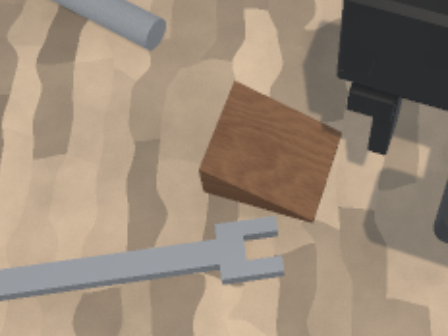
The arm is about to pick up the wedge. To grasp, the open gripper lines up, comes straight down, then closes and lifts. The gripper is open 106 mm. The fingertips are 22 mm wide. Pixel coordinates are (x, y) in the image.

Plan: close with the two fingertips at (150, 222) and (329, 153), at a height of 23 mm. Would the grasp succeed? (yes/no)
no
